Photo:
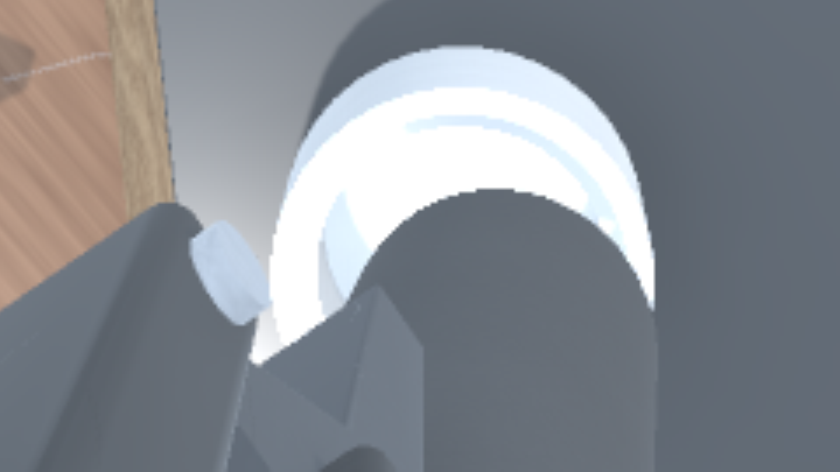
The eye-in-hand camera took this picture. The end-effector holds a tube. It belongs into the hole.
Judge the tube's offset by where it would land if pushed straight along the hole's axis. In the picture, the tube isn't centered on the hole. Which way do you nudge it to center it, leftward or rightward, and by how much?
Leftward, 3.7 mm
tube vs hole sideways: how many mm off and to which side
3.7 mm, right
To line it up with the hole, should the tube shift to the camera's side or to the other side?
the other side
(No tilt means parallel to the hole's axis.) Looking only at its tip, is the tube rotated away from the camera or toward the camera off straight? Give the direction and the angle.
Away from the camera, 6°
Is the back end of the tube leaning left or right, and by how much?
Left, 5°
